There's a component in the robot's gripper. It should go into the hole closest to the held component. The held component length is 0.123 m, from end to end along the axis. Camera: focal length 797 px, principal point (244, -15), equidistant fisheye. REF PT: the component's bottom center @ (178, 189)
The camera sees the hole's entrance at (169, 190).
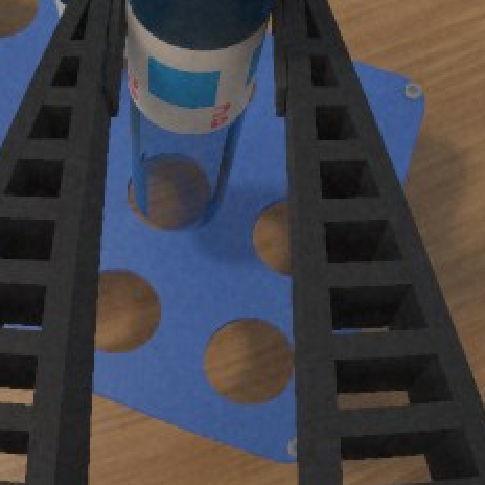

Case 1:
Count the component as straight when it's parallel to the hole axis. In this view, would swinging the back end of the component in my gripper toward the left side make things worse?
No
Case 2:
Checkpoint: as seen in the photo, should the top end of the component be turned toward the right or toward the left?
left
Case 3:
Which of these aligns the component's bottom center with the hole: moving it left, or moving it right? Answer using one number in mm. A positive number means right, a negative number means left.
-2.6
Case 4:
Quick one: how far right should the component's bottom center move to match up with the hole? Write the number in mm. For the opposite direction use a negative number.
-2.6
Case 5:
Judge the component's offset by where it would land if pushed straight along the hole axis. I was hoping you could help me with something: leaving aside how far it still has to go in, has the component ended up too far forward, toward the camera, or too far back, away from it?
forward
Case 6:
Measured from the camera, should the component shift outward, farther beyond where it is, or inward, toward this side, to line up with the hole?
Outward
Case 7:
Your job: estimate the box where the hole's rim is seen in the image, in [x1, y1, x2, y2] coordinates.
[127, 152, 211, 230]
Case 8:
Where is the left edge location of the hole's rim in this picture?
(127, 195)
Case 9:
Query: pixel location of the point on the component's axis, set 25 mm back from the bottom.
(182, 151)
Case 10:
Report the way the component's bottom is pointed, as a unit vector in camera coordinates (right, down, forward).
[-0.11, 0.58, 0.81]
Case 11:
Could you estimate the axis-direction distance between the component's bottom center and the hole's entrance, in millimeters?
26.2
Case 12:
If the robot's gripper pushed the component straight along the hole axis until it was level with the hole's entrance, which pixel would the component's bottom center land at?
(182, 221)
